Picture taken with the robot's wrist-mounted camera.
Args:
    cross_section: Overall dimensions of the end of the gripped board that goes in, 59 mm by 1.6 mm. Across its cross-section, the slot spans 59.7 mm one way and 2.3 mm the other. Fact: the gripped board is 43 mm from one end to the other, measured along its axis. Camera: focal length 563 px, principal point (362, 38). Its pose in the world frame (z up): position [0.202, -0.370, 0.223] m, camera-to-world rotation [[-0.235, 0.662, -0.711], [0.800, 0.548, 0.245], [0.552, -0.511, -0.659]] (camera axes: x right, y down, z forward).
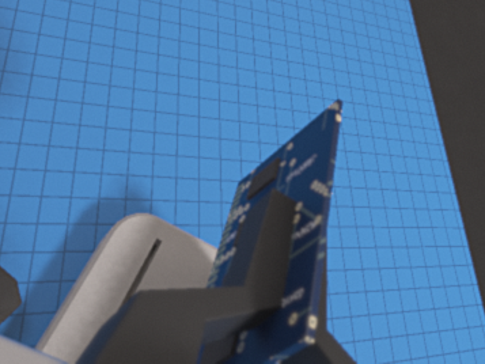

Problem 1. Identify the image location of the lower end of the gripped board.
(210, 280)
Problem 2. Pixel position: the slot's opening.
(113, 325)
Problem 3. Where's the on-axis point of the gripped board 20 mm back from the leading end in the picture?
(262, 243)
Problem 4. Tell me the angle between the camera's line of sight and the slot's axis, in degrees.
15
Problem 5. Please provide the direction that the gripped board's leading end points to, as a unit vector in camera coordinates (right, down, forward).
[-0.67, 0.60, 0.43]
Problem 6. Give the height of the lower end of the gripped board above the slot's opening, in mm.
73.2
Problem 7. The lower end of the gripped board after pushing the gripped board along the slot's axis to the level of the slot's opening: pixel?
(125, 332)
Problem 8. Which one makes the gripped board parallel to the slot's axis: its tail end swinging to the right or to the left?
left
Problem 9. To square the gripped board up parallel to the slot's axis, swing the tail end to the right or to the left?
left
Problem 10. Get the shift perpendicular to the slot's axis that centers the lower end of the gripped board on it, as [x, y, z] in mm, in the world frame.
[-0.4, -4.4, 0.0]
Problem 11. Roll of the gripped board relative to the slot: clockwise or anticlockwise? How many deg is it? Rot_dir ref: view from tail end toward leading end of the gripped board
2° anticlockwise
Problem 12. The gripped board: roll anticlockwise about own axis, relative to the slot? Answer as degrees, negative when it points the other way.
+2
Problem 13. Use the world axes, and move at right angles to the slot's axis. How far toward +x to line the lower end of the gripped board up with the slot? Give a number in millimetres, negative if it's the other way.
-0.4
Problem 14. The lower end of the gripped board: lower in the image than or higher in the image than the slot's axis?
lower
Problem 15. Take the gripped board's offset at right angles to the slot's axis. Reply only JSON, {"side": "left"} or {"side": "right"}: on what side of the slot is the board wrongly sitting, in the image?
{"side": "right"}
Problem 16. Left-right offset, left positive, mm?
-4.1 mm
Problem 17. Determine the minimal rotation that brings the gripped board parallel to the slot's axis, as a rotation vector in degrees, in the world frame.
[6, 14, 0]
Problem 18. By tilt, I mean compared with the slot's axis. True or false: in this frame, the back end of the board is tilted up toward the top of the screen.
True
